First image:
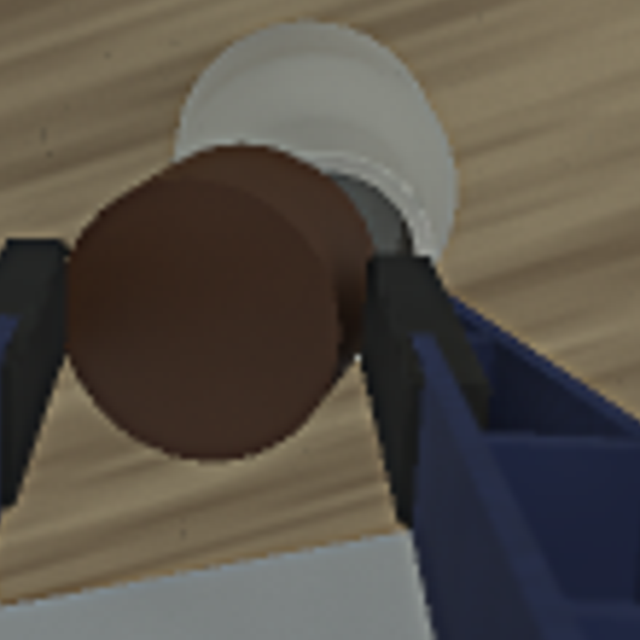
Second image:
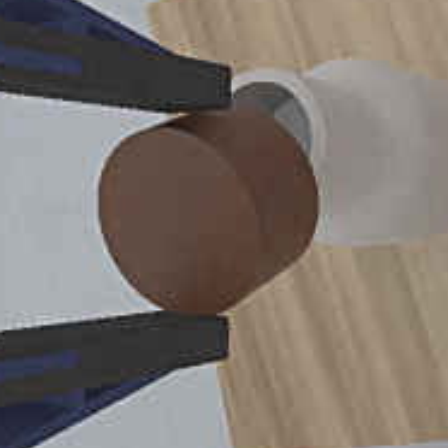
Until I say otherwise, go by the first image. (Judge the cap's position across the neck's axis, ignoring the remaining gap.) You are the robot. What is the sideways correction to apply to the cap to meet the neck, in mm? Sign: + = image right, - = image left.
+8.1 mm
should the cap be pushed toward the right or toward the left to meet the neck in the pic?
toward the right
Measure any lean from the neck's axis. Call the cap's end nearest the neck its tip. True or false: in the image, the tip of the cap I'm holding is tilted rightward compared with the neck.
True
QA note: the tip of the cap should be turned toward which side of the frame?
Left
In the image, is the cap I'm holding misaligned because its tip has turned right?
Yes
